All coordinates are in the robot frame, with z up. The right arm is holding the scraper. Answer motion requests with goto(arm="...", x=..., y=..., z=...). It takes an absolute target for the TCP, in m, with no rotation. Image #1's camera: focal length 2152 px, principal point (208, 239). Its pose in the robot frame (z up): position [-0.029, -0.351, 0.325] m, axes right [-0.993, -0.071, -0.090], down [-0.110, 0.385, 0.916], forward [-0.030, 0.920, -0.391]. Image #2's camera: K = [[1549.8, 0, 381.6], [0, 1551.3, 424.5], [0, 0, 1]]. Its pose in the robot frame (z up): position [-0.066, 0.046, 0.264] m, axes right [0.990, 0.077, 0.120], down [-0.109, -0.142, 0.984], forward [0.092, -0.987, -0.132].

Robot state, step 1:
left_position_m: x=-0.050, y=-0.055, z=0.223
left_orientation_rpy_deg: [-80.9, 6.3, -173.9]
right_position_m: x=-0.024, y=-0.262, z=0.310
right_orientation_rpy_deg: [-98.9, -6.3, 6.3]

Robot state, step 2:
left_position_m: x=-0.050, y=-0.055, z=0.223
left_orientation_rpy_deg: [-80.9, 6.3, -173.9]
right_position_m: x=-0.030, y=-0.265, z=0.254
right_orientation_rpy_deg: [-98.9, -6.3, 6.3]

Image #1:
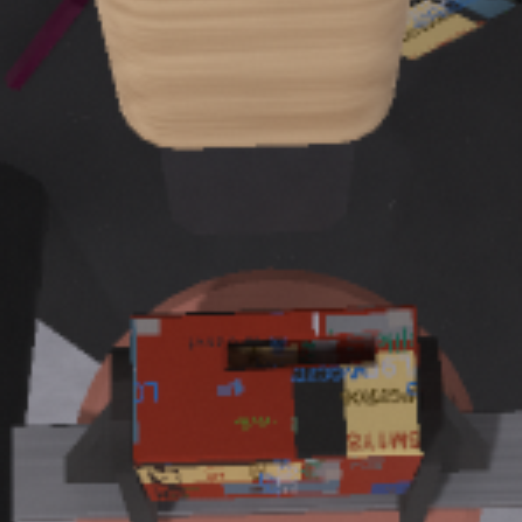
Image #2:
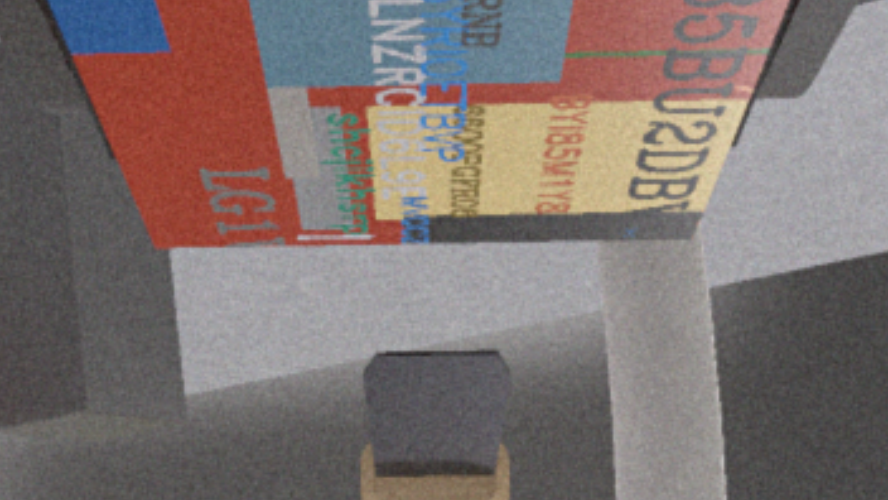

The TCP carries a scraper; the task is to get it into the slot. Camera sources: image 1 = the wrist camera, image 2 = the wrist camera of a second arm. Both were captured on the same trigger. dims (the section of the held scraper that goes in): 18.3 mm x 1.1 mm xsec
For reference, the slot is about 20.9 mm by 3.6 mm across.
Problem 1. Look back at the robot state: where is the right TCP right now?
x=-0.030, y=-0.265, z=0.254

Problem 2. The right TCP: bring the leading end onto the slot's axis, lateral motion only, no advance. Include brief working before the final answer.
Now at x=-0.030, y=-0.265, z=0.254
Move by x=-0.005, y=-0.001, z=0.000
x: -0.030 - 0.005 = -0.035
y: -0.265 - 0.001 = -0.266
z: 0.254 + 0.000 = 0.254
=> goto(arm="right", x=-0.035, y=-0.266, z=0.254)

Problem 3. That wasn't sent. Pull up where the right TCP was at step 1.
x=-0.024, y=-0.262, z=0.310
